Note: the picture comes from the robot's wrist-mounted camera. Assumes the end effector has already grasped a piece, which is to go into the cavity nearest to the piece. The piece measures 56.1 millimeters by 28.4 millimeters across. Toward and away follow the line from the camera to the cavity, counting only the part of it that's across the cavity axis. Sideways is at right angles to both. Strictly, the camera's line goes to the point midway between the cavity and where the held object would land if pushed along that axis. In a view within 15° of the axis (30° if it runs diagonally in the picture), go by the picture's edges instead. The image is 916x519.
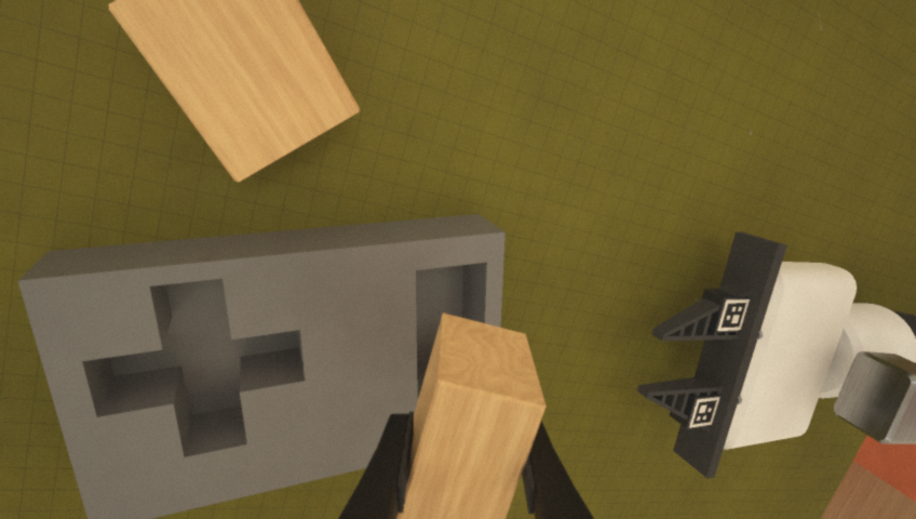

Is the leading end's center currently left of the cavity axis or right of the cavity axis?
Left
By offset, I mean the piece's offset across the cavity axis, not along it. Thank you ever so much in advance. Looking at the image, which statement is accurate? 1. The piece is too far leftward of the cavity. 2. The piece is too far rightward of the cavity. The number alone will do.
1
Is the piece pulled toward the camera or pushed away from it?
pushed
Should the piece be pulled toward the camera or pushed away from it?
pulled
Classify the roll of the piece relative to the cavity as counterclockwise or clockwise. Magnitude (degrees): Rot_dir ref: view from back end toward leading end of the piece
Clockwise, 15°
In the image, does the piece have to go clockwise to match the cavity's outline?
No.
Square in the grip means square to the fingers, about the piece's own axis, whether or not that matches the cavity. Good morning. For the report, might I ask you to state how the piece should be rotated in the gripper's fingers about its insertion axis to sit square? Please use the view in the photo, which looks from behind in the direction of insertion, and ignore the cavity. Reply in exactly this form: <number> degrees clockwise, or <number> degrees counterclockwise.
15 degrees counterclockwise
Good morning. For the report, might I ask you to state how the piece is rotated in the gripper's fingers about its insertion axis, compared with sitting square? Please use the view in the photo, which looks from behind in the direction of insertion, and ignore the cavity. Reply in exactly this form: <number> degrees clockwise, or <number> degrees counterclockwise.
15 degrees clockwise
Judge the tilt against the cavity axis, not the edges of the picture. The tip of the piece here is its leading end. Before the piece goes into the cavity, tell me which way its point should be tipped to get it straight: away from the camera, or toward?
Toward
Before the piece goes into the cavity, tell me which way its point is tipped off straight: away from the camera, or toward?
Away
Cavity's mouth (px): [451, 332]
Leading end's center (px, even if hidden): [461, 394]
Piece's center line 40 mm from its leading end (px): [462, 471]
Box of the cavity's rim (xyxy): [415, 262, 487, 398]
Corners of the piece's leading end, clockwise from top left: [444, 314], [522, 334], [477, 468], [405, 451]
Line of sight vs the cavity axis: 34°
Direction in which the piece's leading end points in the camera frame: [0.00, -0.28, 0.96]
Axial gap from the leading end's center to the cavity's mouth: 33.8 mm
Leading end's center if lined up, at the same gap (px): [483, 375]
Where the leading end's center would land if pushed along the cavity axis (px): [432, 348]
